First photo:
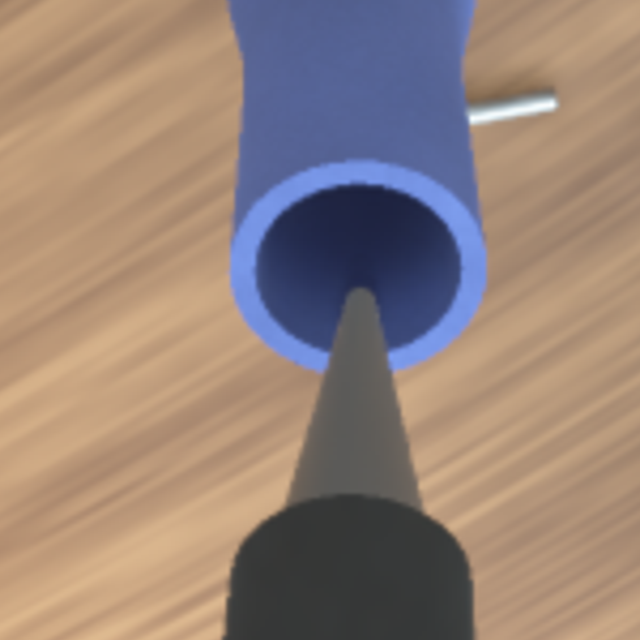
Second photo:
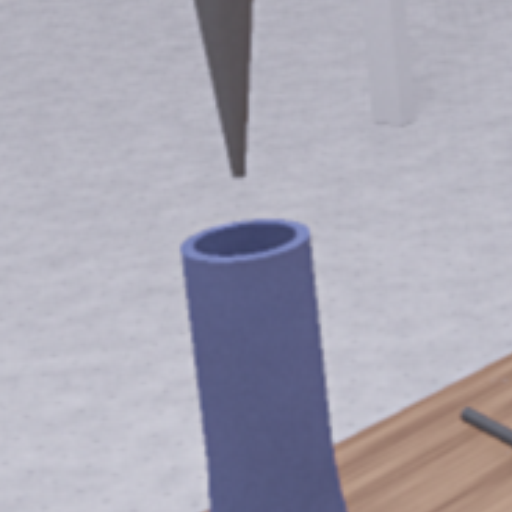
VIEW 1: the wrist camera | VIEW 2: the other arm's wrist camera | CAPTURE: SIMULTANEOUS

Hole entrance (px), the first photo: (358, 271)
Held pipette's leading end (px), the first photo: (360, 300)
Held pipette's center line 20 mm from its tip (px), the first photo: (355, 467)
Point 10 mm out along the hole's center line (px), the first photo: (359, 341)
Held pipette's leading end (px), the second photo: (239, 177)
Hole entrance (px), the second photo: (245, 239)
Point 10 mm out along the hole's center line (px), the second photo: (237, 172)
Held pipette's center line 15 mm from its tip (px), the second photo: (230, 72)
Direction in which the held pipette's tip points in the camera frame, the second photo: [0.05, 0.98, 0.18]
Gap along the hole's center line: 10.3 mm
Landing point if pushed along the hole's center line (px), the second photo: (247, 246)
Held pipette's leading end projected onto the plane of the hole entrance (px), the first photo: (359, 228)

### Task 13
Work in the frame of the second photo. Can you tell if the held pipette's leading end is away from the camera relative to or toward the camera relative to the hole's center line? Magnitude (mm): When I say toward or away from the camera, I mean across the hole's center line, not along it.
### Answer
3.6 mm toward

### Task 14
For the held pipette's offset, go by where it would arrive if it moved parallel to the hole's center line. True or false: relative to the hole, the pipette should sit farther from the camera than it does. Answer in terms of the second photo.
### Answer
True

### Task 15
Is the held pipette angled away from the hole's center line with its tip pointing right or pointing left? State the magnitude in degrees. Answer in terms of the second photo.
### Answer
1.6° left

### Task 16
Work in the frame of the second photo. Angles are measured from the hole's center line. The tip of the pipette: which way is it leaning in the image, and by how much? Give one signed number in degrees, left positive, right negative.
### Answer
1.6°
